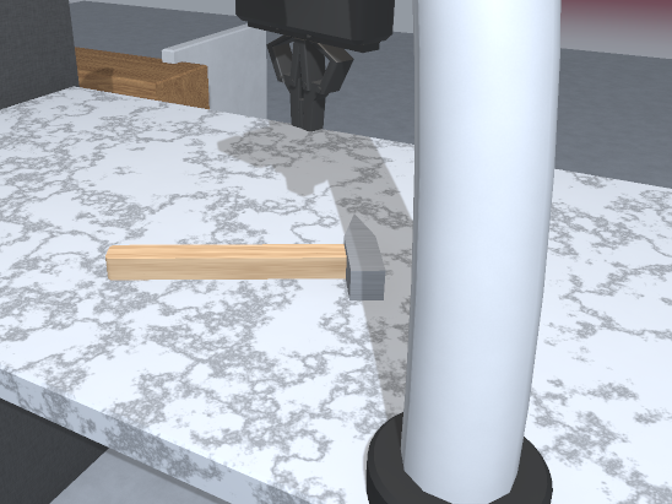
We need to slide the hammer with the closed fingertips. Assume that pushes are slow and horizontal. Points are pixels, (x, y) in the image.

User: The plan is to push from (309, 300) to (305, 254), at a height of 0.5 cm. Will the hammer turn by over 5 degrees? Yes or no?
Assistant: Yes
